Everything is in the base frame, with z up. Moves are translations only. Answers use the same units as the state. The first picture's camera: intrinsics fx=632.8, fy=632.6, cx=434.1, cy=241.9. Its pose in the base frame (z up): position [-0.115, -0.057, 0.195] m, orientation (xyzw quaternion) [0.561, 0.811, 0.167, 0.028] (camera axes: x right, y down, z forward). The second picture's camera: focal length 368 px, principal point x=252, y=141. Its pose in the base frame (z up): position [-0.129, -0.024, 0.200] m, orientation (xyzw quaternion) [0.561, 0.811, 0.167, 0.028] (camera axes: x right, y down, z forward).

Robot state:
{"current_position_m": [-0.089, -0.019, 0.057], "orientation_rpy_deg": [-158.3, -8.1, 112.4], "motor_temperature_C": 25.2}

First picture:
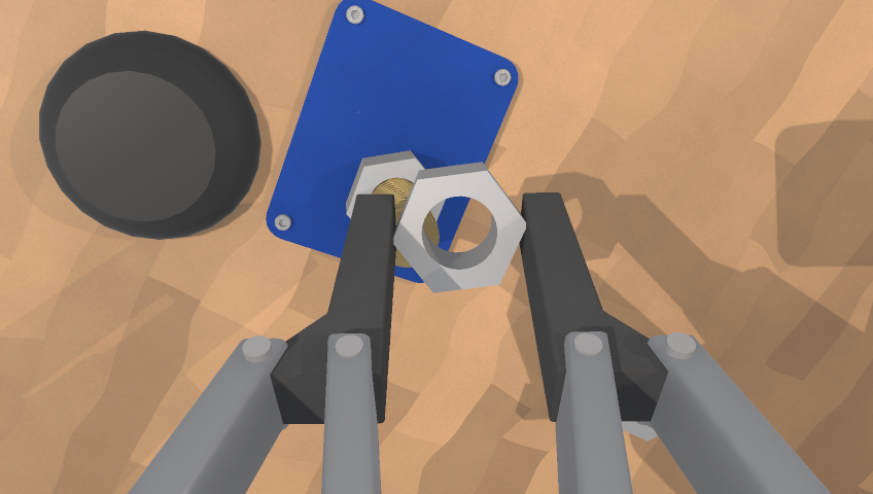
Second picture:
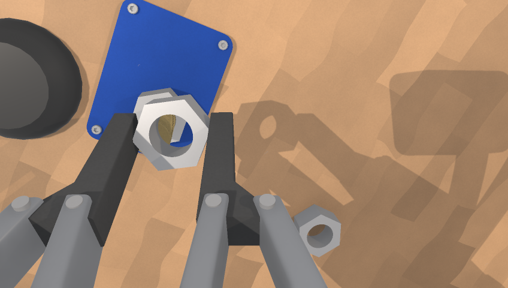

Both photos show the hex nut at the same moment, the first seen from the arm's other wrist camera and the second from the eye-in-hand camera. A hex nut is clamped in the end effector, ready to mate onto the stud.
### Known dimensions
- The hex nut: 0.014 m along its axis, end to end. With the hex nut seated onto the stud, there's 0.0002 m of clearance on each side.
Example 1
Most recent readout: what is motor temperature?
25.2 C

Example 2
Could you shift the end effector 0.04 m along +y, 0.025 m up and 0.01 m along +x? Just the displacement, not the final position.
[0.010, 0.040, 0.025]
